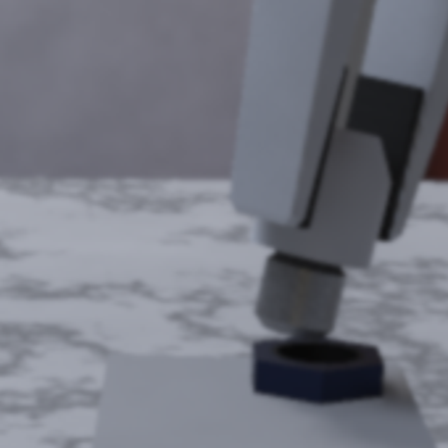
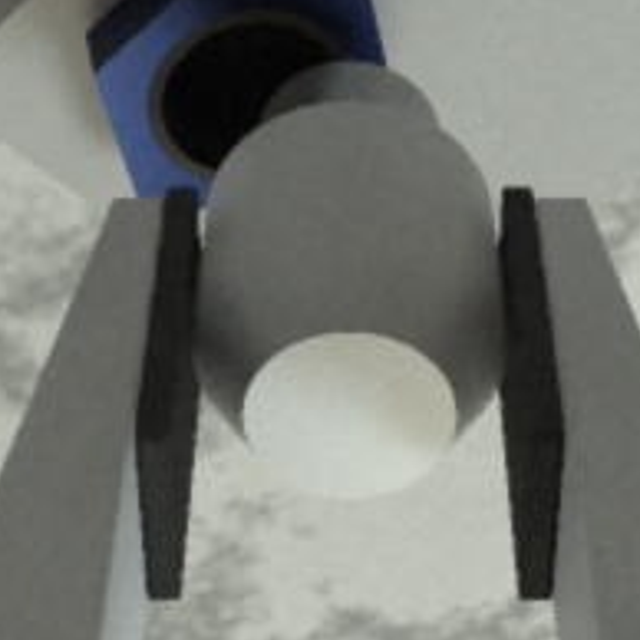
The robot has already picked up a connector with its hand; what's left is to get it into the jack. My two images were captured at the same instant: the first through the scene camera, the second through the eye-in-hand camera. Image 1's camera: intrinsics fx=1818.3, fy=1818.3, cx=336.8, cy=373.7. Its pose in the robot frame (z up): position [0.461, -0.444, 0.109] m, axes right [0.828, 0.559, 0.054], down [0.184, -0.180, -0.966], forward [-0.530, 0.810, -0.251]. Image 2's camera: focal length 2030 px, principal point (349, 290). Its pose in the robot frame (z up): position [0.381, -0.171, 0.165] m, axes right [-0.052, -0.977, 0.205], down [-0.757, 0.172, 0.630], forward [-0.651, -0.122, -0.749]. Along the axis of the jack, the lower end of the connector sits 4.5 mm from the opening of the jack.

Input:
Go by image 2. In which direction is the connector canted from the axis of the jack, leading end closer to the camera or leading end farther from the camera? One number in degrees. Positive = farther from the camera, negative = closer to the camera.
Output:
7
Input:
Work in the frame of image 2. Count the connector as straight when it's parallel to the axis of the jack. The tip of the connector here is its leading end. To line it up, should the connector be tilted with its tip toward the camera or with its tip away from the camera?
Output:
Tilt it 7° with its tip toward the camera.
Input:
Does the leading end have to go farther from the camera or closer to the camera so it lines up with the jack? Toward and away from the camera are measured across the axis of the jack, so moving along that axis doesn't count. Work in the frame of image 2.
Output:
closer
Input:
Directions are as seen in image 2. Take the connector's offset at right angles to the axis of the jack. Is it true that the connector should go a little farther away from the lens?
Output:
No
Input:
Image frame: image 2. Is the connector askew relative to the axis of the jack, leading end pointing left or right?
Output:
right
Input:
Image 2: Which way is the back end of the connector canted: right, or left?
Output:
It's canted left.
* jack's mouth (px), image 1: (317, 352)
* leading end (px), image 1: (290, 333)
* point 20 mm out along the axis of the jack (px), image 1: (323, 240)
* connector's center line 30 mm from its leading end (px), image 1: (331, 163)
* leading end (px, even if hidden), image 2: (349, 127)
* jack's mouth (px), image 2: (251, 100)
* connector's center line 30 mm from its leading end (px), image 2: (349, 359)
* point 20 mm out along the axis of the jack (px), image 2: (297, 254)
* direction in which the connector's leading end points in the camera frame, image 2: [0.00, -0.58, 0.81]
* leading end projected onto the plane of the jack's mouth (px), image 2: (338, 96)
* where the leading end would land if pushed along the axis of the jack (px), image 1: (289, 358)
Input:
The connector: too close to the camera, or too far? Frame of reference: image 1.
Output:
Too close
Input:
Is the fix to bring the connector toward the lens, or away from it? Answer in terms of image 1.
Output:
Away from the lens, 5 mm.
